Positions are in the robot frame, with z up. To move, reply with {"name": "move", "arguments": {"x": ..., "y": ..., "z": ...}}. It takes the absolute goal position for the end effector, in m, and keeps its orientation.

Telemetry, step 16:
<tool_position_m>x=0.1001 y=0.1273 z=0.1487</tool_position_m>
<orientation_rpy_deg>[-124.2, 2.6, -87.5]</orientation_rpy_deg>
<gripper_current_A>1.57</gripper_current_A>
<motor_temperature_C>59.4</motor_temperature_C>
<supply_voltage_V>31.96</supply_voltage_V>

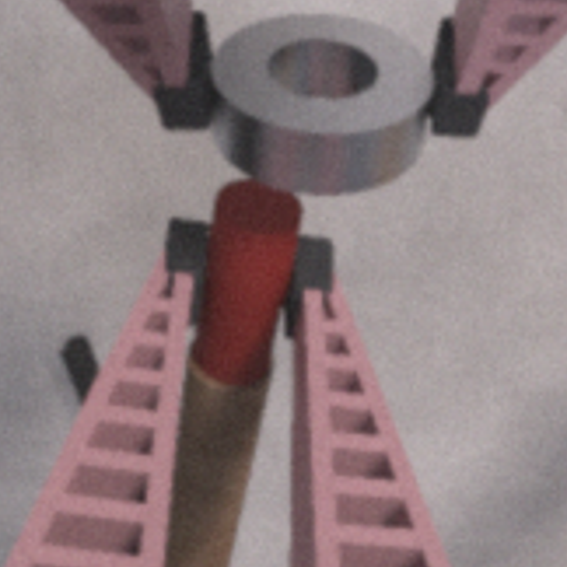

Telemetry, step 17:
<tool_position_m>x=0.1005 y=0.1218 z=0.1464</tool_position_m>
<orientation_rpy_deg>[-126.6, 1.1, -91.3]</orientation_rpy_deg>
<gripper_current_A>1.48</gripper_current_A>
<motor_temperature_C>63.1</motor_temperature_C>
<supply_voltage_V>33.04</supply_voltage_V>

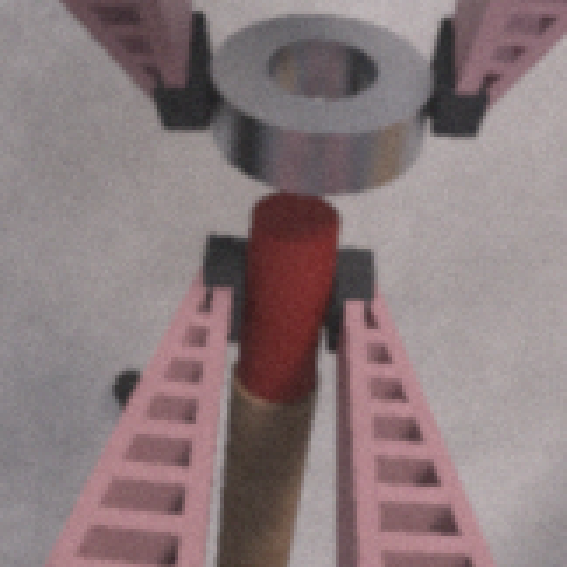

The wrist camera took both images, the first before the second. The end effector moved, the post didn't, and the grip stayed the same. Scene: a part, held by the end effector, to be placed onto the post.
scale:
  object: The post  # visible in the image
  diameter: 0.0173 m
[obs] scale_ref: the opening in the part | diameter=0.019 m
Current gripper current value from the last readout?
1.48 A
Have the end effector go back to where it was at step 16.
{"name": "move", "arguments": {"x": 0.1001, "y": 0.1273, "z": 0.1487}}
